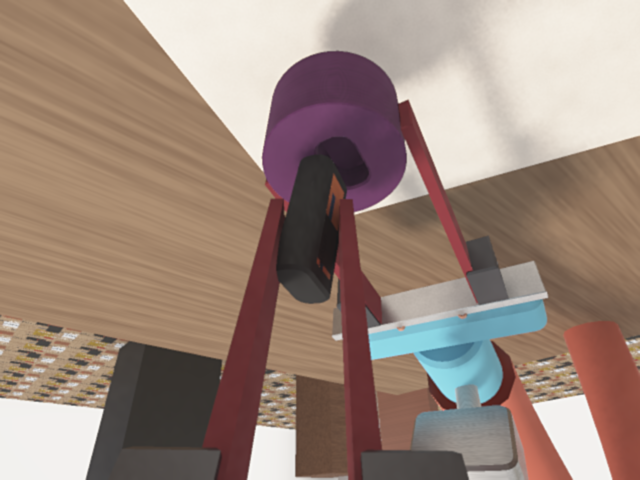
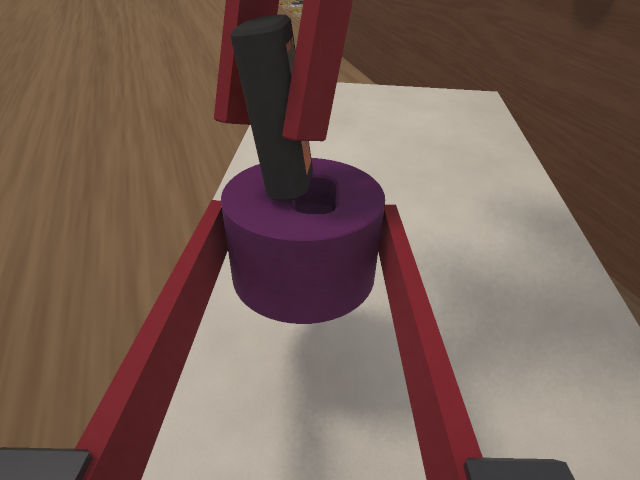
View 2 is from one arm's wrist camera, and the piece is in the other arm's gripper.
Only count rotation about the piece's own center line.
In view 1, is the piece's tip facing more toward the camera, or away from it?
Away
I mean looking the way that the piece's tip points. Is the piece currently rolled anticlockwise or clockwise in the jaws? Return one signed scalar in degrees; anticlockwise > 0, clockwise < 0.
23
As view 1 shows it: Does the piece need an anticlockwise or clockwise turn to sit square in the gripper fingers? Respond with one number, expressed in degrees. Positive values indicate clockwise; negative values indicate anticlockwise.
23
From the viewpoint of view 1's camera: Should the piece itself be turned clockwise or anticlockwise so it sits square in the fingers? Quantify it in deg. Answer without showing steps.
23° clockwise
